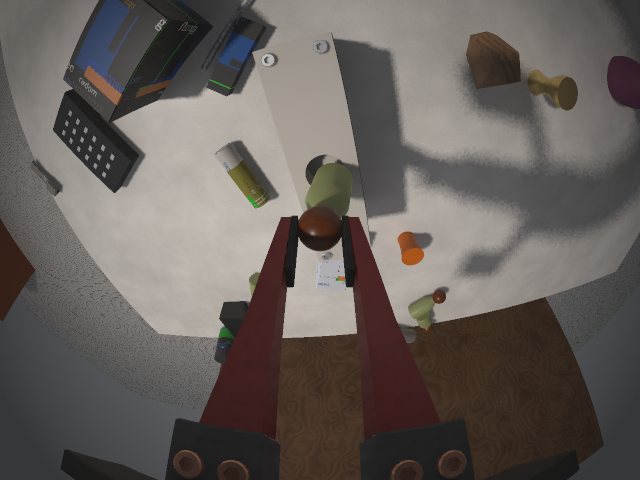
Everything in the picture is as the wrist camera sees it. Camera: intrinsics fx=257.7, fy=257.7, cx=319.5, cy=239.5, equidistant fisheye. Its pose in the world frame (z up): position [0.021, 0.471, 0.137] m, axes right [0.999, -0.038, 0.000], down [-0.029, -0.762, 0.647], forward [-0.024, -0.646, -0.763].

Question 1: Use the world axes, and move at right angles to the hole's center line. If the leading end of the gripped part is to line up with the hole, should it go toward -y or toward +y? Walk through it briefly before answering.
Move to the right ≈ -3.6 mm, along [1.00, 0.05, 0.00]
Move further from the camera ≈ -2.8 mm, along [0.05, -1.00, 0.00]
y: -3.6 × 0.05 + -2.8 × -1.0 = 2.6 mm
Final answer: +y
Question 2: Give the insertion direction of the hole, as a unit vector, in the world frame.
[0.00, 0.00, -1.00]
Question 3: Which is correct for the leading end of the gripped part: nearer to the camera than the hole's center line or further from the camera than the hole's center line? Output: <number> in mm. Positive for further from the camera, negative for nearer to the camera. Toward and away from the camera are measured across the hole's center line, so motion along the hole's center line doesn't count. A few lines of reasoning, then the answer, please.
Leading end at (333, 179), hole at (325, 173)
Gap along the axis ≈ 1.6 mm
Pushed straight in, it lands at (333, 178)
Its miss has a component of 5.3 px further from the camera
Scale that way ≈ 1.88 px/mm
Offset = 5.3 / 1.88 = 2.8 mm
Final answer: 2.8
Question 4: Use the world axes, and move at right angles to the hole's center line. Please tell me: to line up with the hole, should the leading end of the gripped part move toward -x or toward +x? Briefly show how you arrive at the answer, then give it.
Move to the right ≈ -3.6 mm, along [1.00, 0.05, 0.00]
Move further from the camera ≈ -2.8 mm, along [0.05, -1.00, 0.00]
x: -3.6 × 1.0 + -2.8 × 0.05 = -3.7 mm
Final answer: -x
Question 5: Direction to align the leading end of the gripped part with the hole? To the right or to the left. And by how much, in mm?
Left, 3.6 mm
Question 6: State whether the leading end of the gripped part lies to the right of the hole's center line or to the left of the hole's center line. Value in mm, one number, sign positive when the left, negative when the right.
-3.6
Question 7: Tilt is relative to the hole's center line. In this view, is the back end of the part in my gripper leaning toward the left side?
Yes
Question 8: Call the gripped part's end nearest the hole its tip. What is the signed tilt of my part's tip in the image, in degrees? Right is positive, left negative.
10°
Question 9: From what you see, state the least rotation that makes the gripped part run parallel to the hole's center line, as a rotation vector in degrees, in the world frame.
[0, 10, 0]
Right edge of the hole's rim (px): (346, 172)
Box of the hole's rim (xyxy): [305, 154, 346, 191]
